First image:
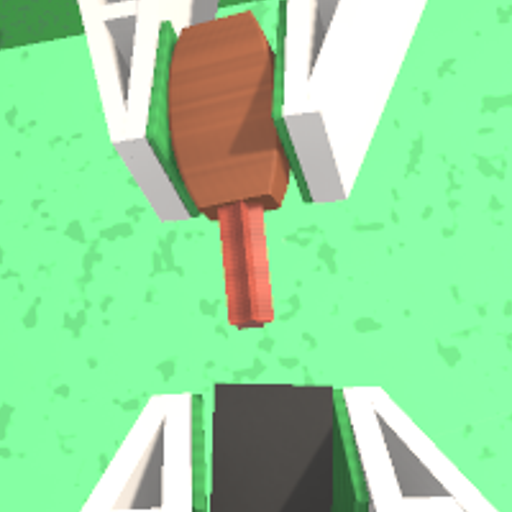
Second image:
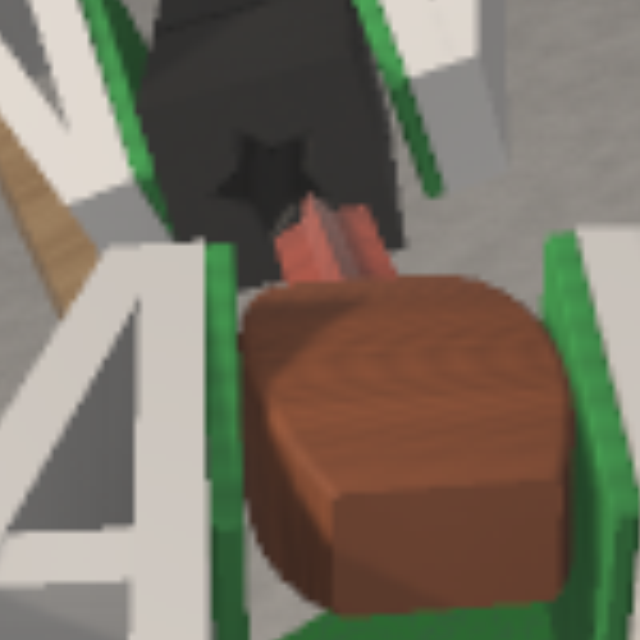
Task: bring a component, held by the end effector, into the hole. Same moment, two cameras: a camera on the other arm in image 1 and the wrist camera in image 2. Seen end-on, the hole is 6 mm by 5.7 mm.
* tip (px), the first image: (251, 324)
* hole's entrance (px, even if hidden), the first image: (273, 393)
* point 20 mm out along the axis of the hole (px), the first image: (277, 208)
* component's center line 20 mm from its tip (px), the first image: (233, 147)
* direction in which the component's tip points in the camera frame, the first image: [0.09, 0.98, -0.17]
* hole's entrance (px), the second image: (272, 180)
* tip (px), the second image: (323, 235)
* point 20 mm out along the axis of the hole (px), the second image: (267, 334)
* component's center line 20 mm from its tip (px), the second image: (386, 393)
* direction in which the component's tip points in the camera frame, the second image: [-0.13, -0.33, 0.94]
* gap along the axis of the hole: 7.4 mm
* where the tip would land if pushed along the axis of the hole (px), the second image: (322, 184)
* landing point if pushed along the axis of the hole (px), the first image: (249, 394)
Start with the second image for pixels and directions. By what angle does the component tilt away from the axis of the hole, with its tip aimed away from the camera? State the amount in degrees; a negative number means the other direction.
2
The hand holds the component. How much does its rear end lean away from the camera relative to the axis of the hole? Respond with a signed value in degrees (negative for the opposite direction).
-2
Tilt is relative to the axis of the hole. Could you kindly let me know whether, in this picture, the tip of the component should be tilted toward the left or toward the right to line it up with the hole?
The tip should be tilted toward the right.
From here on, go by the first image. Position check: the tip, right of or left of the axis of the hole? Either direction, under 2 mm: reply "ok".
left
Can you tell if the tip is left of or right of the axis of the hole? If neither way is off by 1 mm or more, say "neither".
left
